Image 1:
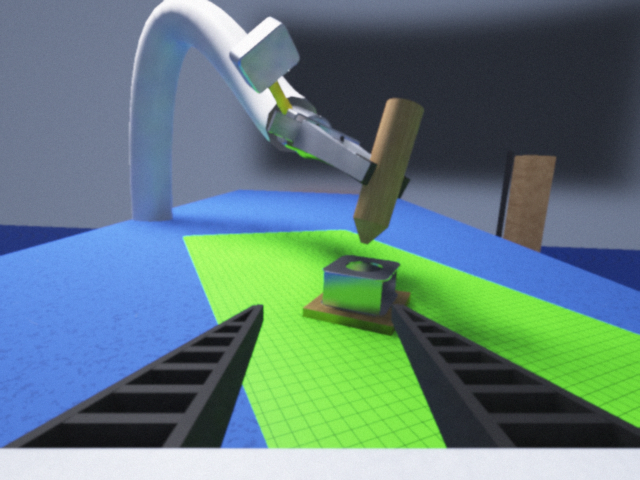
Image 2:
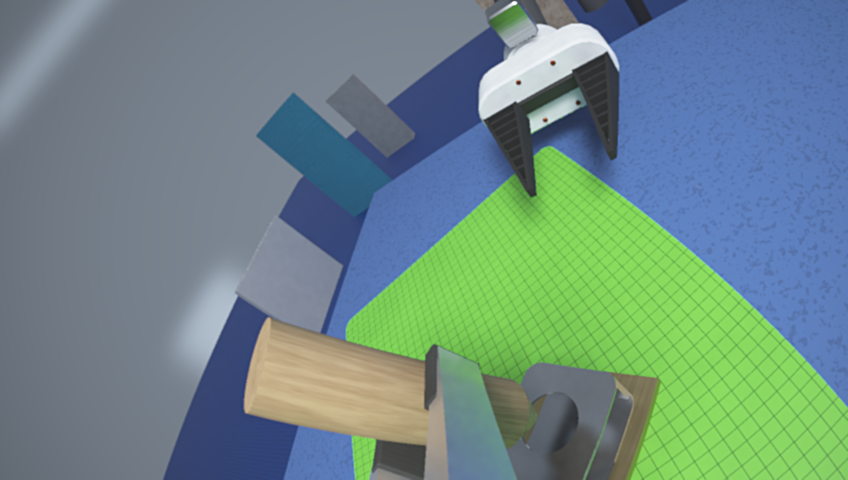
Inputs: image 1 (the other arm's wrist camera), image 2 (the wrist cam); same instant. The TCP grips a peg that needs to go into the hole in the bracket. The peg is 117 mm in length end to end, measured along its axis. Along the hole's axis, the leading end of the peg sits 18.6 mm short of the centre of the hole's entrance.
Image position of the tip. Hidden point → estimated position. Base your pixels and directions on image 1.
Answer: x=364, y=243
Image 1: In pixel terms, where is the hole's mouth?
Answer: x=364, y=266
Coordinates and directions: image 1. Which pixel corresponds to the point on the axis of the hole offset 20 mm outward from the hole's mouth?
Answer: x=365, y=243
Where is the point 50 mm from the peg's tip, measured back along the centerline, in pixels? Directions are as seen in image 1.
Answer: x=381, y=186
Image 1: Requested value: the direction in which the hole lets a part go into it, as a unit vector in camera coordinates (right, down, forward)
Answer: [-0.04, 0.98, 0.20]
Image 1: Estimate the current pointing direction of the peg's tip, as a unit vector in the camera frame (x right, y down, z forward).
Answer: [-0.28, 0.96, 0.04]
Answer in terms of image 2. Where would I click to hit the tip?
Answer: x=532, y=417
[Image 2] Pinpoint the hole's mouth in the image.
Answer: x=548, y=422
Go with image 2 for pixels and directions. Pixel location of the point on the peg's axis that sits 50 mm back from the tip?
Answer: x=439, y=405
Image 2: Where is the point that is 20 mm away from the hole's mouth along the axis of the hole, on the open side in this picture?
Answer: x=528, y=411
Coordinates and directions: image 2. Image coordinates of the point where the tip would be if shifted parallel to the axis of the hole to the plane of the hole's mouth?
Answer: x=550, y=427
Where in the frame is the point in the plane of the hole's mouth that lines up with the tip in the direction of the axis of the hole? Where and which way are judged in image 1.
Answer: x=362, y=265
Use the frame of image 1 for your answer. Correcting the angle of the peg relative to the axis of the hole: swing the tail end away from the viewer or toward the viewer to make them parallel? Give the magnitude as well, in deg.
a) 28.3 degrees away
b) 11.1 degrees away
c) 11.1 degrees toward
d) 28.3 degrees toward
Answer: c
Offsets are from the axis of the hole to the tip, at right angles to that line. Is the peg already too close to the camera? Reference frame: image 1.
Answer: No
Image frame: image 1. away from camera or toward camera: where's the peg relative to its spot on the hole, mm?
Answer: away from camera, 2.8 mm
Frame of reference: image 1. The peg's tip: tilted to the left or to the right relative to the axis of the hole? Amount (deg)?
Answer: left, 12.8 degrees
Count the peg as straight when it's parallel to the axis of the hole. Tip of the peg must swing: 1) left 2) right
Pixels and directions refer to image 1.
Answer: 2
